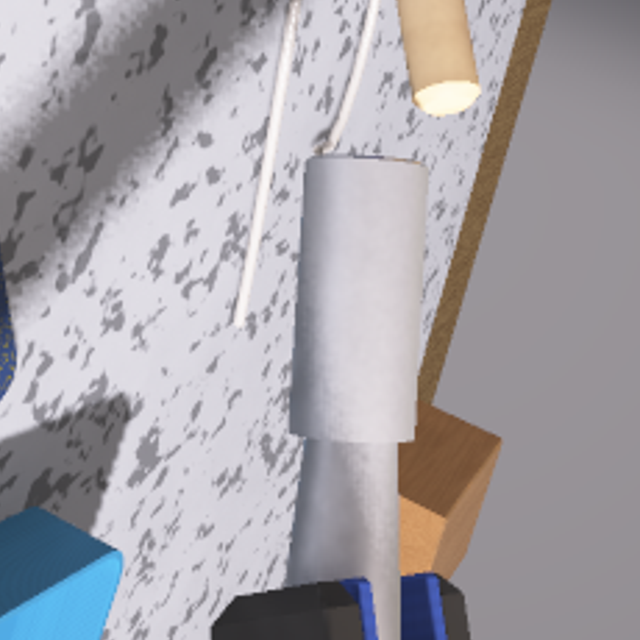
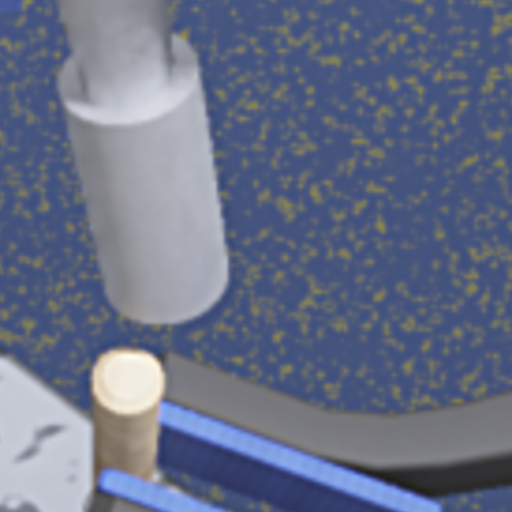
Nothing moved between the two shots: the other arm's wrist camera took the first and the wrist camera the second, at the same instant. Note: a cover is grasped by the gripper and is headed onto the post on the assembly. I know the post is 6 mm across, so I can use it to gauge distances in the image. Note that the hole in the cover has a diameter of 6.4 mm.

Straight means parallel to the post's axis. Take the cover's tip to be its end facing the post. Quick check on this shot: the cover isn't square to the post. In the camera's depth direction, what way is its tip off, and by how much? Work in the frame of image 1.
Toward the camera, 13.0°
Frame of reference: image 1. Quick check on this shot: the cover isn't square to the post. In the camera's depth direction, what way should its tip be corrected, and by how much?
Away from the camera, 13.0°
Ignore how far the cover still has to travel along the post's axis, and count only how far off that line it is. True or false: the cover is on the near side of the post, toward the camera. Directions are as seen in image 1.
True
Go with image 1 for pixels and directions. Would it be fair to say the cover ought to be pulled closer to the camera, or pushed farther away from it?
pushed
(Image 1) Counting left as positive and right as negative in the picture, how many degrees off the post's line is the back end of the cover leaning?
12.1°
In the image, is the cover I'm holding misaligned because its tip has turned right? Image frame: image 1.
Yes
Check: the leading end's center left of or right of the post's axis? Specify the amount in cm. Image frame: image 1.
0.76 cm left
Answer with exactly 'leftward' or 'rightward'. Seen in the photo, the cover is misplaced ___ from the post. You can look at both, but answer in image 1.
leftward
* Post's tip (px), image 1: (447, 105)
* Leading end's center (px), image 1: (367, 162)
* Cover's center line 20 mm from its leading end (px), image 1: (353, 399)
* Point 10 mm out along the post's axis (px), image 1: (466, 214)
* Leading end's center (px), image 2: (166, 278)
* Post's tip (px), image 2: (127, 376)
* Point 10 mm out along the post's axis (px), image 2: (130, 326)
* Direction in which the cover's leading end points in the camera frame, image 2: [0.18, 0.65, 0.74]
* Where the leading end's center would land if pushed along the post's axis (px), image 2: (164, 301)
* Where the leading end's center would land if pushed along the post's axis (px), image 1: (360, 113)
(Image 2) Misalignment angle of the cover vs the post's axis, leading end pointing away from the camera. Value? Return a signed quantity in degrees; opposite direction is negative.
-14.5
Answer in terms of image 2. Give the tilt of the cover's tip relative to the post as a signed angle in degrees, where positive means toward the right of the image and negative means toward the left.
+10.2°
